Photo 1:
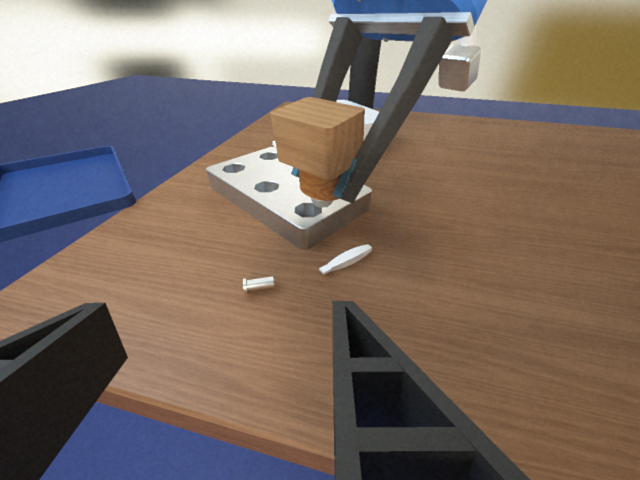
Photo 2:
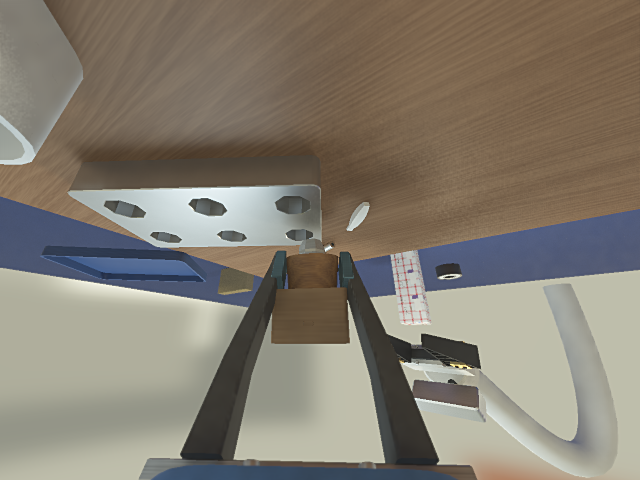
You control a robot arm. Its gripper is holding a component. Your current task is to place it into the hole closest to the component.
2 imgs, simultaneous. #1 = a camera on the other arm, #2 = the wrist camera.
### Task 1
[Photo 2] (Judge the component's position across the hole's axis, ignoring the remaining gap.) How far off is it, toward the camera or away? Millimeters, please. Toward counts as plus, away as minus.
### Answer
+7.5 mm
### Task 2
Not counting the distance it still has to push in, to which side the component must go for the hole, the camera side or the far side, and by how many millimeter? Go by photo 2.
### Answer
To the far side, 7.5 mm.
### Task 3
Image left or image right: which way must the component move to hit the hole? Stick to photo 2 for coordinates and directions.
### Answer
Image left
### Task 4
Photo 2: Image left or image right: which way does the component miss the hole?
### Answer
Image right
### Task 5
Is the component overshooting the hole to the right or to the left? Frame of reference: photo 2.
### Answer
right
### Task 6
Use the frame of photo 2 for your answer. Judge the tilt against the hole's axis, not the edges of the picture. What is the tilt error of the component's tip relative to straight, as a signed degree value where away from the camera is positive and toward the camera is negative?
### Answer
-5.4°
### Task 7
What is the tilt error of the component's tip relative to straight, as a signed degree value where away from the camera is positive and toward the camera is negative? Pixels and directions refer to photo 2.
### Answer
-5.4°
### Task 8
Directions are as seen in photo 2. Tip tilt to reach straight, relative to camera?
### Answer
5.4° away from the camera.
